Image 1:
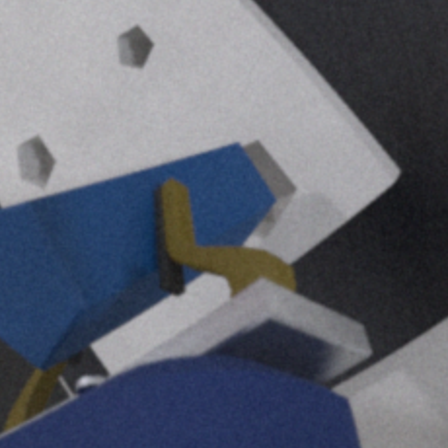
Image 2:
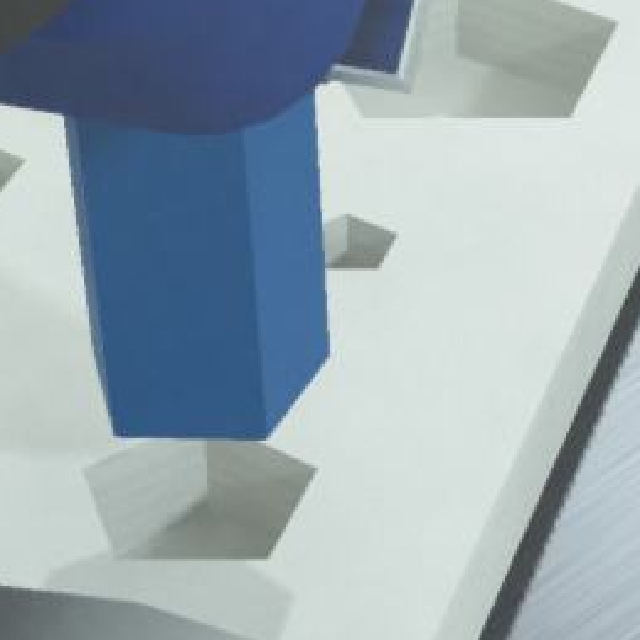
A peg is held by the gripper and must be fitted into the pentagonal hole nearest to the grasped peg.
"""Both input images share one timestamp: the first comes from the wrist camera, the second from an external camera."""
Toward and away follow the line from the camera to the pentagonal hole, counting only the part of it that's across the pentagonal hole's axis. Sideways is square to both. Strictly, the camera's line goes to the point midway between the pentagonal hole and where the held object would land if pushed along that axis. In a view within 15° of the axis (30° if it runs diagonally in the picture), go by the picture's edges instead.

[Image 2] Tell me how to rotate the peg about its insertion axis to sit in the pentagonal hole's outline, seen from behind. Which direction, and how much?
Counterclockwise, 5 degrees
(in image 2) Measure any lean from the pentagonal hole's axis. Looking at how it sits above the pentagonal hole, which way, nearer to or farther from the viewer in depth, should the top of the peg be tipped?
Toward the viewer
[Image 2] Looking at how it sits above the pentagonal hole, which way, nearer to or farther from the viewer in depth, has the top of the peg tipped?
Away from the viewer
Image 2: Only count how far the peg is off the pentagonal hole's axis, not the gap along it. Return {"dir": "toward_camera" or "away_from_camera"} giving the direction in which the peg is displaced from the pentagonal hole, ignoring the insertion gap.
{"dir": "away_from_camera"}
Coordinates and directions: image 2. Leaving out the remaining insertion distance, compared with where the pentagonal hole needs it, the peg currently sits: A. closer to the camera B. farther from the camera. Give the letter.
B
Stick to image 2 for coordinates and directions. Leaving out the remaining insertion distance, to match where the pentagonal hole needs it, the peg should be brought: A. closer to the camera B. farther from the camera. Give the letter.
A
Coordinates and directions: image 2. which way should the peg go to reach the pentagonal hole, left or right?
left
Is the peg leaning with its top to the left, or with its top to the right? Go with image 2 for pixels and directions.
Top to the left
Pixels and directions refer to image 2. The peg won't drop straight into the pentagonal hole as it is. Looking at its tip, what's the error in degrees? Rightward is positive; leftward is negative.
+2°
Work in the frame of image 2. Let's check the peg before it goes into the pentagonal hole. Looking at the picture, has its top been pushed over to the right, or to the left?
Left
